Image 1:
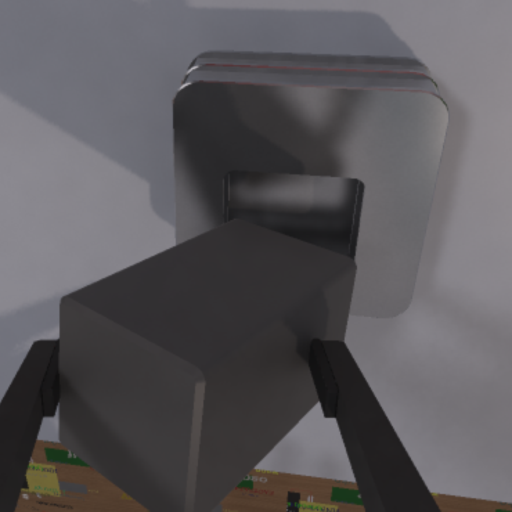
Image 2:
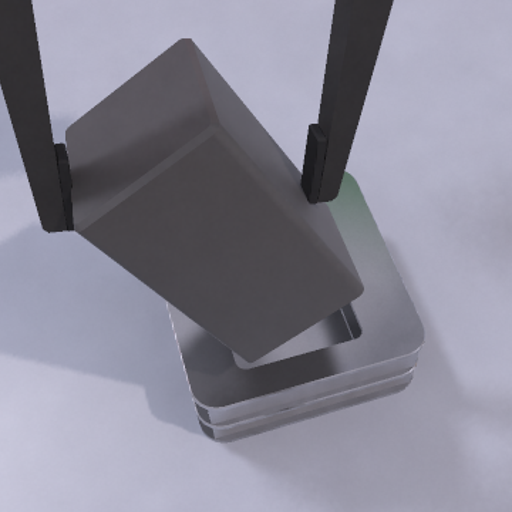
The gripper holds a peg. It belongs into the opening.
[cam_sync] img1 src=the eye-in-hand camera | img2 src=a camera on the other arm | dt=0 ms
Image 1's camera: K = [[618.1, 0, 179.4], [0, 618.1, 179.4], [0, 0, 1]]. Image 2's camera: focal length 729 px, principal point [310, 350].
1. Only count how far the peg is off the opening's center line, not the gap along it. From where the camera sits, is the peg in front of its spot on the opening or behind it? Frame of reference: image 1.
behind
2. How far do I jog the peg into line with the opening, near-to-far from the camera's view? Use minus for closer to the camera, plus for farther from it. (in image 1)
-8 mm
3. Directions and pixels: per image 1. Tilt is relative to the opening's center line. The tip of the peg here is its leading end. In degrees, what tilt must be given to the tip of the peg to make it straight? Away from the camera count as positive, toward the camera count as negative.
-14°
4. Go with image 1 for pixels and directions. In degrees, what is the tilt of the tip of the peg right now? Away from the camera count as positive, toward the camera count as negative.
+14°
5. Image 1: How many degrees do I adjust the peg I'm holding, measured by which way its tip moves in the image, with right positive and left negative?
-29°
